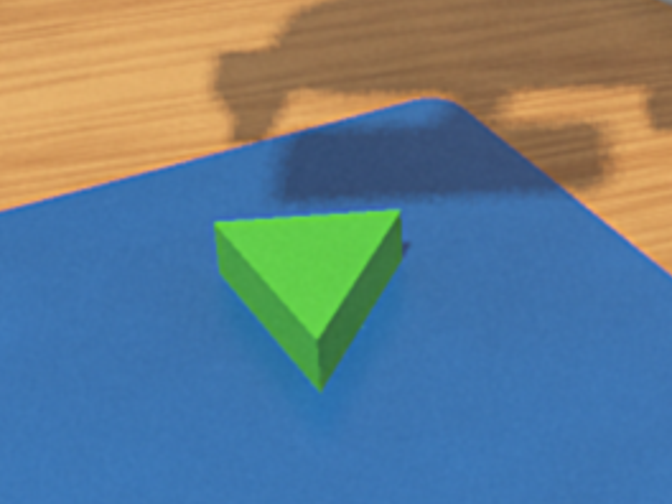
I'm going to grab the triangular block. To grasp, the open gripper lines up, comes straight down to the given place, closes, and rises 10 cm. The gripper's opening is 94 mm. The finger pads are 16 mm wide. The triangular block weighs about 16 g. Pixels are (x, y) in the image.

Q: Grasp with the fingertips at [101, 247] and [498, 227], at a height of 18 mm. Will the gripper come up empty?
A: Yes
